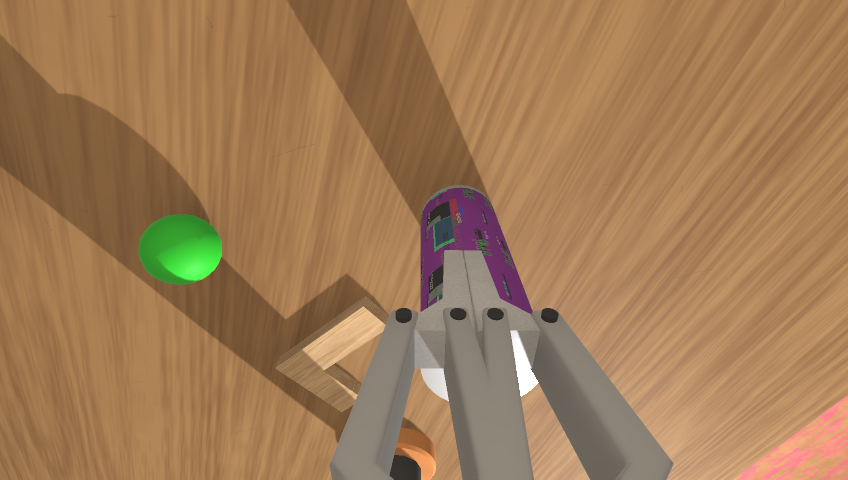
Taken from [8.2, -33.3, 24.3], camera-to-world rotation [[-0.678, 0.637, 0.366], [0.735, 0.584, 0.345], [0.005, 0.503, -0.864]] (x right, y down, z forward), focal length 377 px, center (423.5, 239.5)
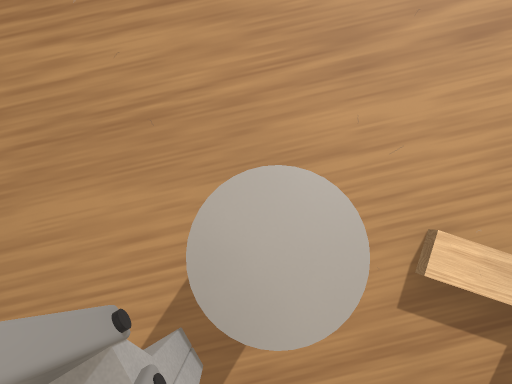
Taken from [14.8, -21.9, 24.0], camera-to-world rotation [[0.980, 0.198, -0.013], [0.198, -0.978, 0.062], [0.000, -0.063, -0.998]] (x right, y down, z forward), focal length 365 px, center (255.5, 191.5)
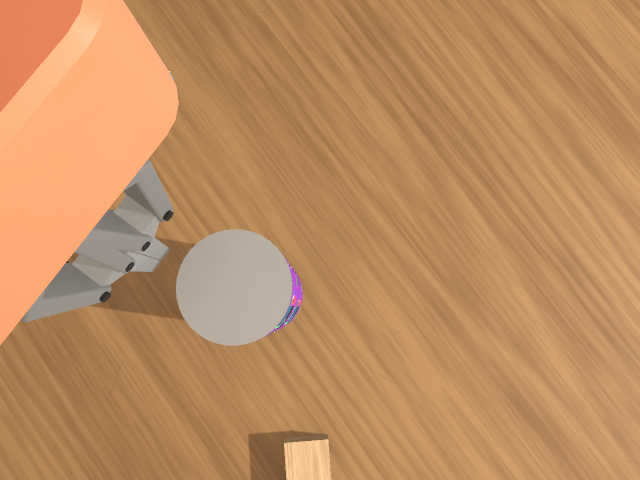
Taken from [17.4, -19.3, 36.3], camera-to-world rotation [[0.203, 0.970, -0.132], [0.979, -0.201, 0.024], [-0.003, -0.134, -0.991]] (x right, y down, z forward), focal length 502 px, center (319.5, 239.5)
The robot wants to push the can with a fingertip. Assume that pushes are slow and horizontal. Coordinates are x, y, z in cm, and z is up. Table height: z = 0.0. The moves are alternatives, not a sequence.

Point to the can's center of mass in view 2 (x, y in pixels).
[269, 240]

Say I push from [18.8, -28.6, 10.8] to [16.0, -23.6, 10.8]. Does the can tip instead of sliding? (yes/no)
yes

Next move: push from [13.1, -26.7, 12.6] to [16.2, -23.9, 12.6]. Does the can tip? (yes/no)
yes
